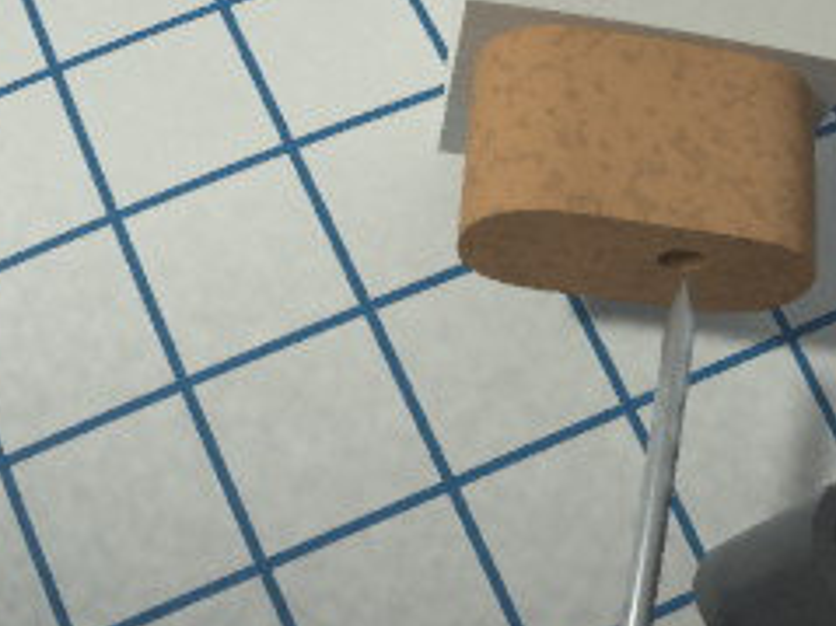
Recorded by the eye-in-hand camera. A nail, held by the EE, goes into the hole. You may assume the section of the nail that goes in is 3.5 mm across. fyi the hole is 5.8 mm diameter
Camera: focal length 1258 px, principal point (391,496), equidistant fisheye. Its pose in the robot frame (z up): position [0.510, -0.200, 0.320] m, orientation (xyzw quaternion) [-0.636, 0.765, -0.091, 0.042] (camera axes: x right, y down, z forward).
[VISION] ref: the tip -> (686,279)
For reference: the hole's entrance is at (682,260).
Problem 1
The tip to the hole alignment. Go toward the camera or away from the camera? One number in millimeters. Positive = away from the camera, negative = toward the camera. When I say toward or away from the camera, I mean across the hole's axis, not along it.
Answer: 1.5
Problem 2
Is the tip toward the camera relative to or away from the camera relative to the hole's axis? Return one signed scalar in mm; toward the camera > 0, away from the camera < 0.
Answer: 1.5
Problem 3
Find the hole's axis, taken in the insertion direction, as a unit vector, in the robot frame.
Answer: [0.96, -0.29, 0.00]
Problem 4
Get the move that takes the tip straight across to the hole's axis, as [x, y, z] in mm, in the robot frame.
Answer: [0.0, 0.1, -1.6]
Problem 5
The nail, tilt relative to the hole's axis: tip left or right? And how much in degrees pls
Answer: 5 degrees right
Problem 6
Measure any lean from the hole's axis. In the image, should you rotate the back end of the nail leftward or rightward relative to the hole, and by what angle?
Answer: Rightward, 5°
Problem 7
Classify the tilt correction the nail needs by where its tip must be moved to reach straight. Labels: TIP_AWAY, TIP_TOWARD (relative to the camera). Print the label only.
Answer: TIP_AWAY
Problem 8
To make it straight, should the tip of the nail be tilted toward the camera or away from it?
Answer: The tip should be tilted 5° away from the camera.
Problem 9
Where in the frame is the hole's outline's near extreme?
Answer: (682,250)
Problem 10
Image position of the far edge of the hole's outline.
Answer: (682,270)
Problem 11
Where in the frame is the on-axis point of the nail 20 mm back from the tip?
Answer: (662,455)
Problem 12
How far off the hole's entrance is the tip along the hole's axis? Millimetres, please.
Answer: 2.9 mm
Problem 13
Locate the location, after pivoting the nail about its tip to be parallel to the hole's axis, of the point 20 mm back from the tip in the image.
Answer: (679,454)
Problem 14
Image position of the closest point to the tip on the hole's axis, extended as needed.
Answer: (681,284)
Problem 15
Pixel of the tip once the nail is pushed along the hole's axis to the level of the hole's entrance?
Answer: (686,255)
